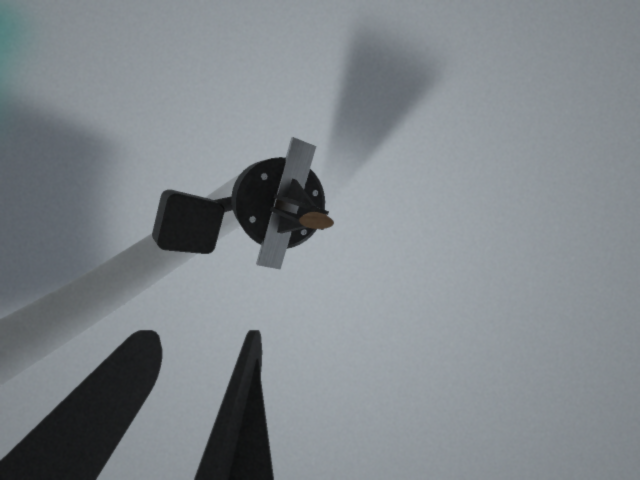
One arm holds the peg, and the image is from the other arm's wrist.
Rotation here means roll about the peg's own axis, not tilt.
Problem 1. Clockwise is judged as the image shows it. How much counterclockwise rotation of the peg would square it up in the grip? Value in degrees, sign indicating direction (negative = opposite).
-12
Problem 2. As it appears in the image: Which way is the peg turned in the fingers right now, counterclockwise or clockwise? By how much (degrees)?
Counterclockwise, 12°
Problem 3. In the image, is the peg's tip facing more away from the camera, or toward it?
Toward
